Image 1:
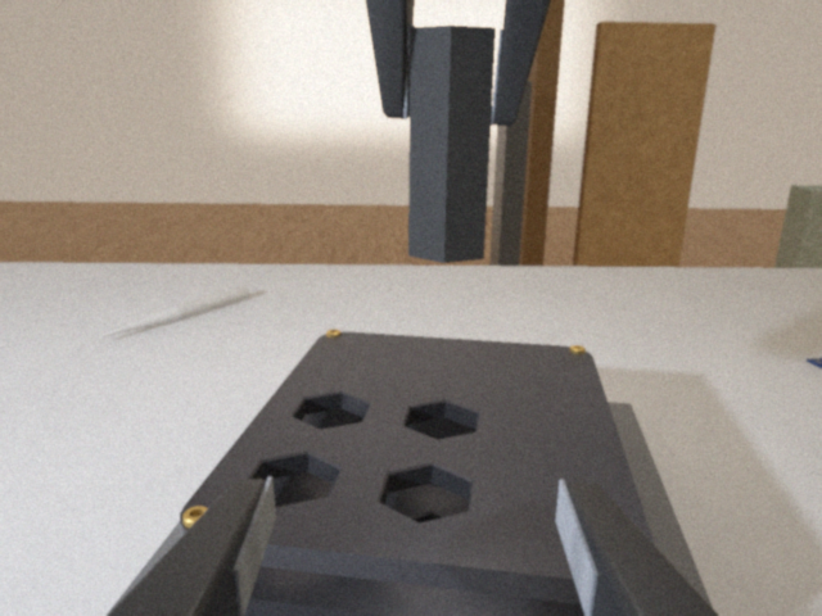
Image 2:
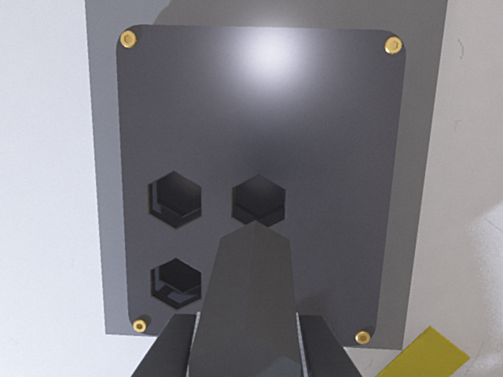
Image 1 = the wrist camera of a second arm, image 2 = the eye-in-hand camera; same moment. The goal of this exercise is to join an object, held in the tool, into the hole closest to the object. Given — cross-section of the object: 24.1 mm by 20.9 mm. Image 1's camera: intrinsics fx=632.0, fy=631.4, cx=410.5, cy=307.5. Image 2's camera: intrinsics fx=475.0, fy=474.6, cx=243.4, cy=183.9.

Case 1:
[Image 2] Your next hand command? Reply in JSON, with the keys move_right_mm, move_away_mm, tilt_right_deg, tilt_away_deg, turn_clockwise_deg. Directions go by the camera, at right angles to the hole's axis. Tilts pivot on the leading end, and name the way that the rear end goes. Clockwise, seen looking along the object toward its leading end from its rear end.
{"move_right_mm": 0.0, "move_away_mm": 0.1, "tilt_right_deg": 0, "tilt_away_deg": -1, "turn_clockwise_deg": 1}
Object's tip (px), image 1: (447, 252)
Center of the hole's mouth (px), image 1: (441, 418)
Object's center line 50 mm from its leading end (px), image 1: (453, 64)
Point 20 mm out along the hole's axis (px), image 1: (443, 359)
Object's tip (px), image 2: (254, 257)
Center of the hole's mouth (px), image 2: (259, 204)
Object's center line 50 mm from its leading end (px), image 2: (246, 361)
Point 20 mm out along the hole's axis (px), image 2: (257, 220)
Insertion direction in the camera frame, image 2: [0.06, -0.27, 0.96]
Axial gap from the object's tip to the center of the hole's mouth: 5.30 cm
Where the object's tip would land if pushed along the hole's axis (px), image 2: (259, 204)
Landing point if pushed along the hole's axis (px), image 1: (441, 418)
